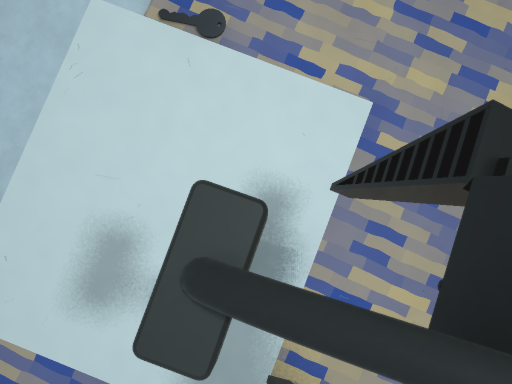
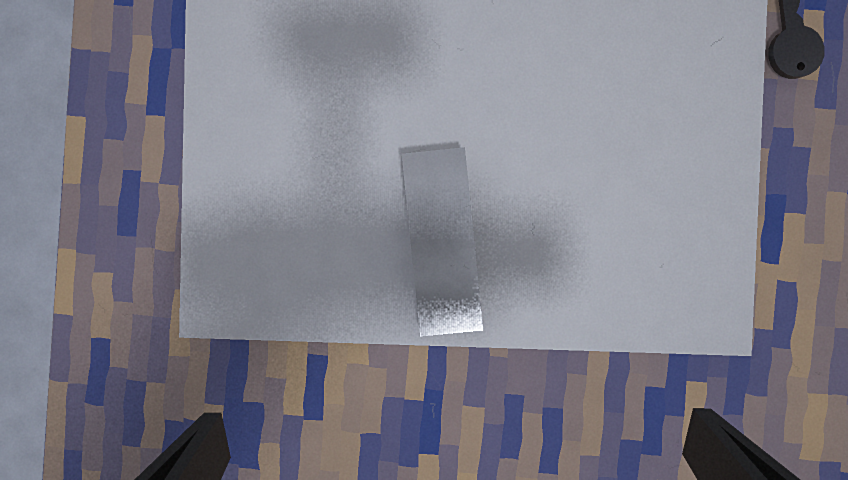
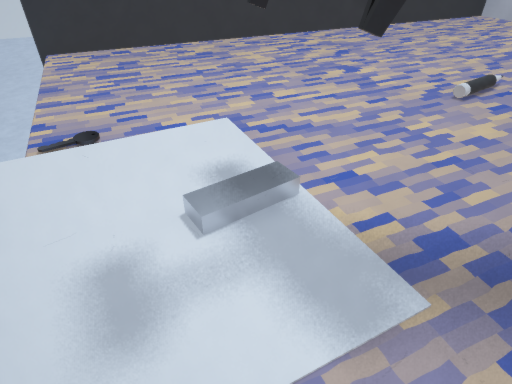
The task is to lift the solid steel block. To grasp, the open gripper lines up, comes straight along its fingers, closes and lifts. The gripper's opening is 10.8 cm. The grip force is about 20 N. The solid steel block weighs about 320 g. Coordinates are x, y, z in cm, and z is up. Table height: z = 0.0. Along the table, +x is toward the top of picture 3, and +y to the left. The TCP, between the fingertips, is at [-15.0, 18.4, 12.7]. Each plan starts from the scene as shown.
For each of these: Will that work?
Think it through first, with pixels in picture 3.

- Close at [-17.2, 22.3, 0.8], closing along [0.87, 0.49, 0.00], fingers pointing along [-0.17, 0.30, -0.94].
Open fingertips: [211, 163] and [279, 238]
Their height above the table: 0.8 cm
Way in: clear.
The fingers overlap it by 1.1 cm from their tips.
Width at the pads: 3.0 cm
Once gripped, the pads press on it head-on.
Weight: about 320 g
Center of mass: [243, 194]
The pads can hold that.
Answer: Yes.

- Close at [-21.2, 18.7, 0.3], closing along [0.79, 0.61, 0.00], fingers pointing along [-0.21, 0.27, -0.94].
Open fingertips: [245, 199] and [357, 290]
Their height above the table: 0.3 cm
Way in: a finger hits the solid steel block at [257, 180].
Answer: No.

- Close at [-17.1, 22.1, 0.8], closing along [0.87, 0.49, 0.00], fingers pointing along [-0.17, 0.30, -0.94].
Open fingertips: [214, 163] and [282, 238]
Their height above the table: 0.8 cm
Way in: clear.
The fingers overlap it by 1.1 cm from their tips.
Width at the pads: 3.0 cm
Once gripped, the pads press on it head-on.
Weight: about 320 g
Center of mass: [243, 194]
The pads can hold that.
Answer: Yes.

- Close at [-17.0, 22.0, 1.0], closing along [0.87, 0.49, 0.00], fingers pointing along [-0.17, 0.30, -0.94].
Open fingertips: [215, 160] and [283, 234]
Their height above the table: 1.0 cm
Way in: clear.
The fingers overlap it by 0.9 cm from their tips.
Width at the pads: 3.0 cm
Once gripped, the pads press on it about 5° from head-on.
Weight: about 320 g
Center of mass: [243, 194]
The pads can hold that.
Answer: Yes.

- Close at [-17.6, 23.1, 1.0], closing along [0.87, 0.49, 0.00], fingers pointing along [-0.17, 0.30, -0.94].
Open fingertips: [202, 163] and [267, 240]
Their height above the table: 1.0 cm
Way in: clear.
The fingers overlap it by 0.9 cm from their tips.
Width at the pads: 3.0 cm
Once gripped, the pads press on it head-on.
Weight: about 320 g
Center of mass: [243, 194]
The pads can hold that.
Answer: Yes.

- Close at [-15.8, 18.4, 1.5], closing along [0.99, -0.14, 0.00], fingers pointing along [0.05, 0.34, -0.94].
Open fingertips: [285, 223] and [294, 145]
Their height above the table: 1.5 cm
Way in: clear.
The fingers overlap it by 0.4 cm from their tips.
They meet a corner or a slope.
That's too steep for friction to hold.
Answer: No.
